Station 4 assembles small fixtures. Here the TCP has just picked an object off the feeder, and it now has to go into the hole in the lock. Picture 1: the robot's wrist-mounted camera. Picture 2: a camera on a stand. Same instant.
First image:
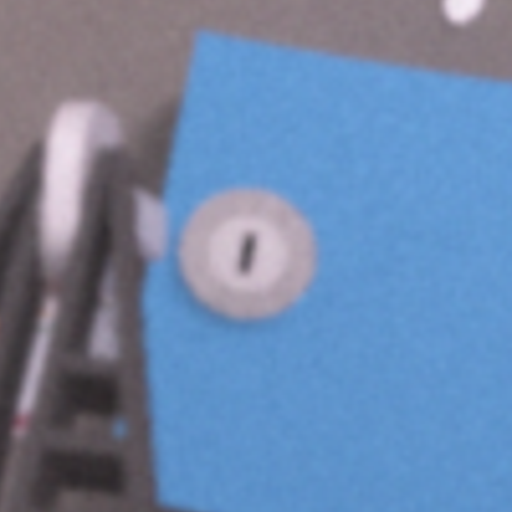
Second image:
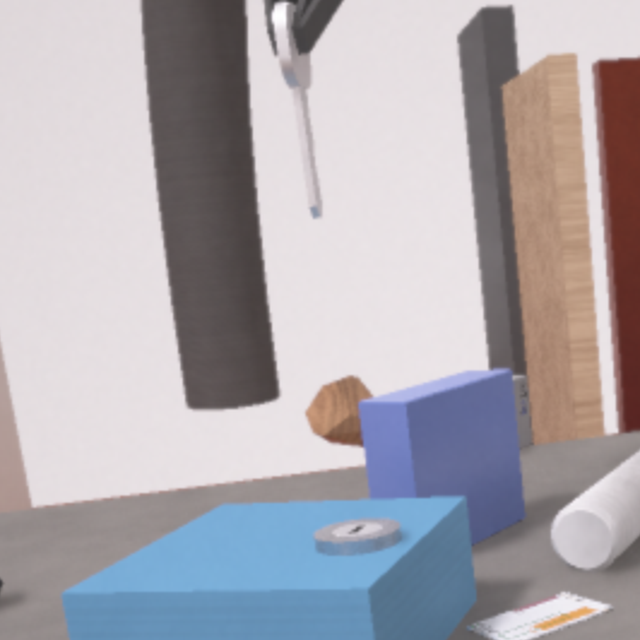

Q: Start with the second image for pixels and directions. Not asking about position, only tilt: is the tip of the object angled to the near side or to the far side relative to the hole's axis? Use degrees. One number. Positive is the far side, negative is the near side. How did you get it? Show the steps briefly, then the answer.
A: If it were straight, the object would be seen about 91° from end-on
It's seen about 89° from end-on
Its tail end leans 91 - 89 = 2° to the near side, so its tip points to the far side
=> 2
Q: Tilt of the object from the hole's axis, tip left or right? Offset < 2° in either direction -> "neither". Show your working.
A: Tip at (317, 218)
50 mm back along its center line: (287, 6)
If it were straight, that would be at (291, 7)
The difference has a component of 3.8 px left
At about 4.2 px/mm, that's 3.8 / 4.2 = 0.9 mm
Its tail end leans asin(0.9 / 50) = 1° that way, so its tip points right
=> neither
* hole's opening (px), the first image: (247, 253)
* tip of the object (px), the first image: (159, 235)
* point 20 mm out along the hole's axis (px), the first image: (231, 250)
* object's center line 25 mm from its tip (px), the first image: (117, 218)
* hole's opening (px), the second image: (357, 529)
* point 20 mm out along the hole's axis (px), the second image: (348, 456)
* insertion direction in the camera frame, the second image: [0.09, 0.97, 0.23]
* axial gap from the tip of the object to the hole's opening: 81.7 mm
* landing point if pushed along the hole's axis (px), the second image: (357, 529)
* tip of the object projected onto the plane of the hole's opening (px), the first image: (247, 252)
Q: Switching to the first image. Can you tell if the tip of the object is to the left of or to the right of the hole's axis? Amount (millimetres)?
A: 0.0 mm
